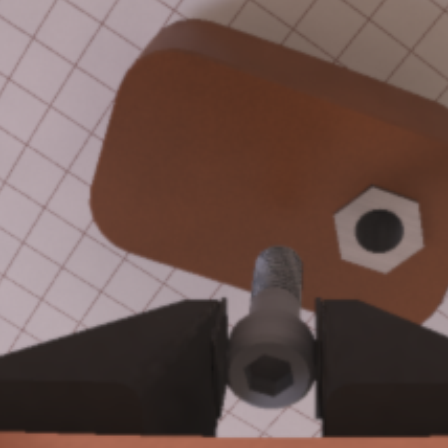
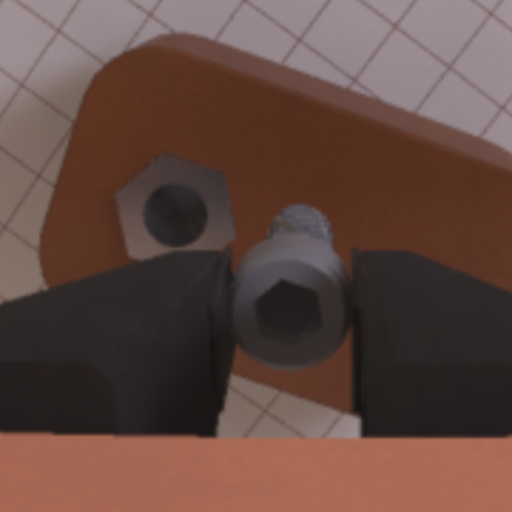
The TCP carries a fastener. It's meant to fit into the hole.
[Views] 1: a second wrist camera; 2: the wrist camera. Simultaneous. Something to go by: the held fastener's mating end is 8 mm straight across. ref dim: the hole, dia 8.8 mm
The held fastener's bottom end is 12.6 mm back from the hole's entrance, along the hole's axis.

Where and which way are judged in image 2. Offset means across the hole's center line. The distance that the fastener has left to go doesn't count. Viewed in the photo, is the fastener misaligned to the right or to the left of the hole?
Right
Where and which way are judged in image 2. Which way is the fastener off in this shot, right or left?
It's off to the right.
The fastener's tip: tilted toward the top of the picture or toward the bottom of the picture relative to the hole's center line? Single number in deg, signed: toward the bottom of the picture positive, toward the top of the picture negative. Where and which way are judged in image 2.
0.0
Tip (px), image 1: [279, 265]
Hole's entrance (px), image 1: [379, 231]
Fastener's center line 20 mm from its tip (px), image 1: [273, 330]
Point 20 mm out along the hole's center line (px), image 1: [386, 286]
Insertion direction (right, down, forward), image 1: [0.01, -0.50, 0.86]
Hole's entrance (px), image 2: [175, 215]
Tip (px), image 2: [300, 235]
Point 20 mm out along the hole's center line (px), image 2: [151, 253]
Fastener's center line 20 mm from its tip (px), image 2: [293, 280]
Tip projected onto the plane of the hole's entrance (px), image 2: [303, 213]
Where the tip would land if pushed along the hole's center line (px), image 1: [282, 232]
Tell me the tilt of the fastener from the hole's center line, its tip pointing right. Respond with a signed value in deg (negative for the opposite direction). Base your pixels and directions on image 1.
0.0
